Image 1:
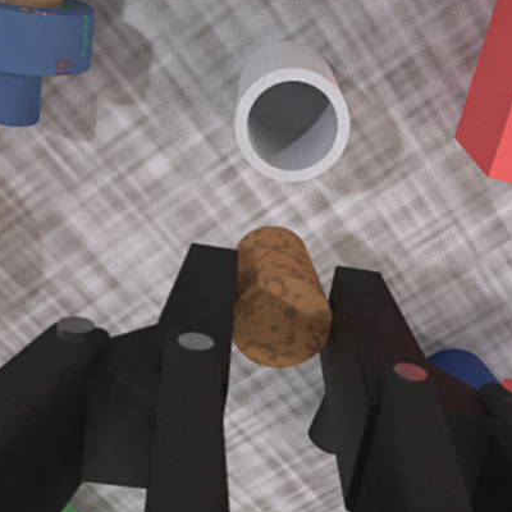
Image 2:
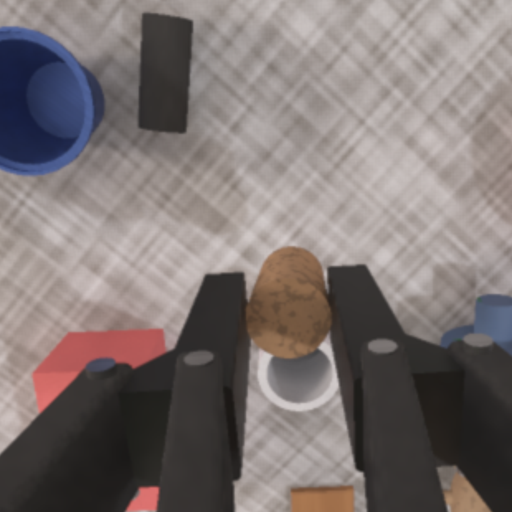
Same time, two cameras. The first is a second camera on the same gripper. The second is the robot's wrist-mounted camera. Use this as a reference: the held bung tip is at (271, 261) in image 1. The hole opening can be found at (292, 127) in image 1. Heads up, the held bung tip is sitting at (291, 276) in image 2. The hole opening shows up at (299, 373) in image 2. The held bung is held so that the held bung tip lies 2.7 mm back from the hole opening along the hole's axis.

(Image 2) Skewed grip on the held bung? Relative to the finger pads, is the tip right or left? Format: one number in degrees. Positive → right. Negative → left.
+3
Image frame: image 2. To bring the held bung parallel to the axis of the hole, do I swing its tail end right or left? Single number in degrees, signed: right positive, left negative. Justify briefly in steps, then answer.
Tip at (291, 276)
20 mm back along its center line: (289, 305)
If it were straight, that would be at (292, 302)
The difference has a component of 3.6 px left
At about 4.38 px/mm, that's 3.6 / 4.38 = 0.8 mm
Its tail end leans asin(0.8 / 20) = 2° that way, so its tip points right
Answer: +2
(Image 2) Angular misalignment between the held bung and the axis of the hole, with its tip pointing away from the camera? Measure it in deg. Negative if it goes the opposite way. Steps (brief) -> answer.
If it were straight, the held bung would be seen about 17° from end-on
It's seen about 19° from end-on
Its tail end leans 19 - 17 = 2° farther from the camera, so its tip points closer to the camera
Answer: -2
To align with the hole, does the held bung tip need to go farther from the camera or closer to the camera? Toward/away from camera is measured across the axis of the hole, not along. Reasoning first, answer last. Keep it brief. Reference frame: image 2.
Image 2: tip at (291, 276), hole at (299, 373)
Image 1: tip at (271, 261), hole at (292, 127)
Let g be the gap along the axis, d the offset away from image 2's camera, and s the offset to the right in image 2
s ≈ -1.0 mm
In image 2 it looks -24.9 mm out along the axis: 0.43 g + 0.9 d + 0.01 s = -24.9
In image 1 it looks 27.2 mm out along the axis: 0.27 g - 0.9 d - 0.33 s = 27.2
Solving: g = 2.8 mm, d = -29.0 mm
Answer: farther
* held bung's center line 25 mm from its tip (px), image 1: (279, 315)
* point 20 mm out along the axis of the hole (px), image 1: (297, 157)
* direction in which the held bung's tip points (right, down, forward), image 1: [-0.10, -0.44, 0.89]
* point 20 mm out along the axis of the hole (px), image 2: (301, 409)
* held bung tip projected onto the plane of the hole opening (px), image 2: (291, 273)
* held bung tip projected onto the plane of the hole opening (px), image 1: (270, 255)
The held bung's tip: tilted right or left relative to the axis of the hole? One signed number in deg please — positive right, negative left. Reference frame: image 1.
-3
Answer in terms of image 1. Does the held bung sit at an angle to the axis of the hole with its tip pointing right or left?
left
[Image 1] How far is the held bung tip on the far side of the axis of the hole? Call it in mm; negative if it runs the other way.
+28.2
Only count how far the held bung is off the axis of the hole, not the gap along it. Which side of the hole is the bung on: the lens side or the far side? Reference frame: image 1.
the far side
